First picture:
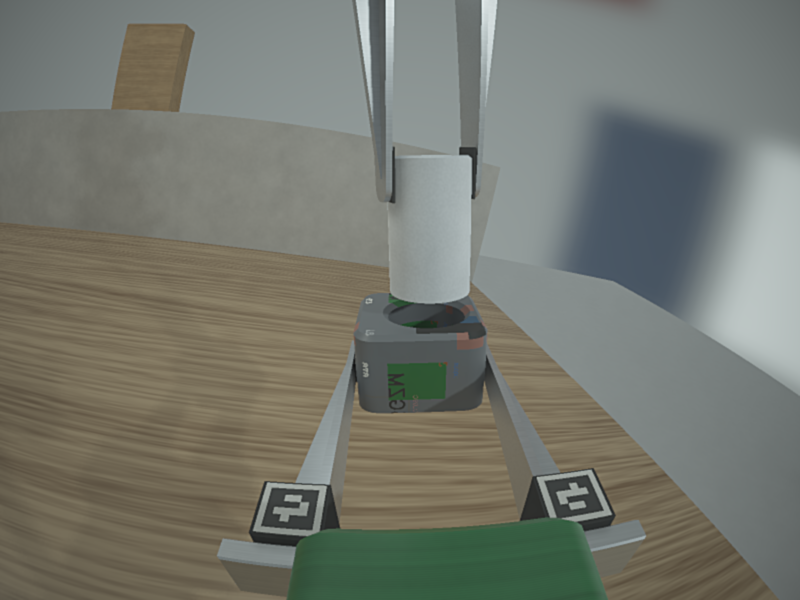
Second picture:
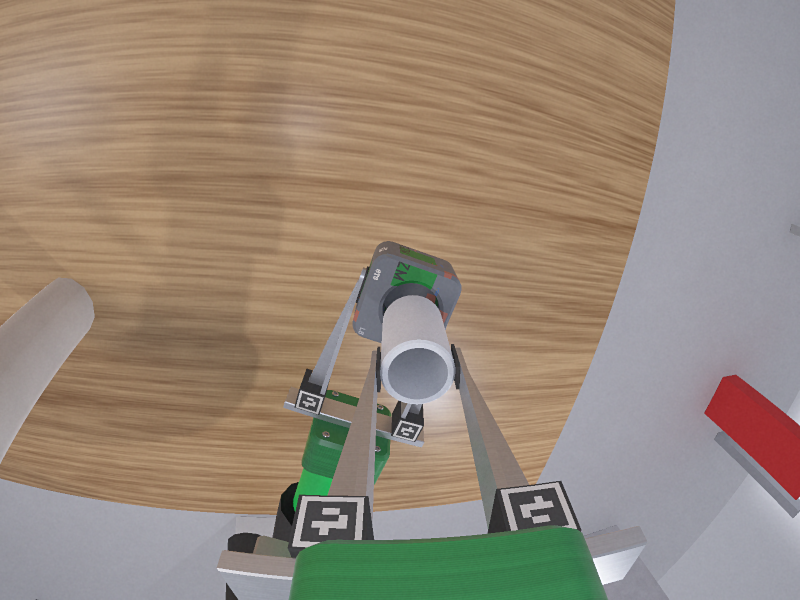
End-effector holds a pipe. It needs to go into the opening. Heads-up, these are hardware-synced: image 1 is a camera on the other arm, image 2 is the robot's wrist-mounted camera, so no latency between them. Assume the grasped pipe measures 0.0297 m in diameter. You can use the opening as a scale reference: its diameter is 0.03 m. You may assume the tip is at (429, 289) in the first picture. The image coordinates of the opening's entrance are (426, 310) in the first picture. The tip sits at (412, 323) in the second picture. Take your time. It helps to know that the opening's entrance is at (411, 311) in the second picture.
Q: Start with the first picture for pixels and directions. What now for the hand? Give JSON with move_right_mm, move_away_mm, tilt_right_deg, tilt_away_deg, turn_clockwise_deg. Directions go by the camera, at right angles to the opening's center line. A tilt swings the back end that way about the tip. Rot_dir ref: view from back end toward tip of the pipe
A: {"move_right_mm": -1.2, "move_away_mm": 2.0, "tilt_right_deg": 0, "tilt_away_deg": 0, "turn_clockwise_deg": 0}
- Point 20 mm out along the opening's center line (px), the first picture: (426, 260)
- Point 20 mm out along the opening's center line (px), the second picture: (412, 327)
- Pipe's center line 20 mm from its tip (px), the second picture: (414, 341)
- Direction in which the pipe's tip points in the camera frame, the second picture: [-0.02, -0.35, 0.94]
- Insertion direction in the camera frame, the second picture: [-0.02, -0.35, 0.94]
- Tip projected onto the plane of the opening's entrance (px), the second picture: (411, 315)
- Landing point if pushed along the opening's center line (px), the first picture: (429, 312)
